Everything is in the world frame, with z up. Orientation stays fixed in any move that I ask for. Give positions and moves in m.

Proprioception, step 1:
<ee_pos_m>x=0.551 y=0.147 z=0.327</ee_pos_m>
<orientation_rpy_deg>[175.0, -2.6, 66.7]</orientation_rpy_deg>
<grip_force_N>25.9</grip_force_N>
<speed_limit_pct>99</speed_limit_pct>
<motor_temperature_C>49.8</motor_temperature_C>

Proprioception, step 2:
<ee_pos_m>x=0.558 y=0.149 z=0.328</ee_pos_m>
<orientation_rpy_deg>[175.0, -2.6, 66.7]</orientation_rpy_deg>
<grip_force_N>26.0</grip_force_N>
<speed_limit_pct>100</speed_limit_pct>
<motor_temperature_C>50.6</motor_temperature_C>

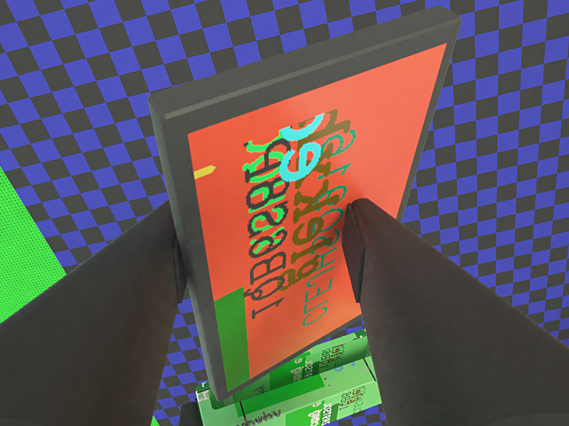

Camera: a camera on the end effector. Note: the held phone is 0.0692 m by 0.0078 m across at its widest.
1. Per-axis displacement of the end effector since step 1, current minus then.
x=0.007 y=0.002 z=0.001

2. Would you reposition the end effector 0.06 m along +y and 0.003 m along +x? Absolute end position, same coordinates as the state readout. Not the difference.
x=0.561 y=0.209 z=0.328

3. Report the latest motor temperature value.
50.6 C
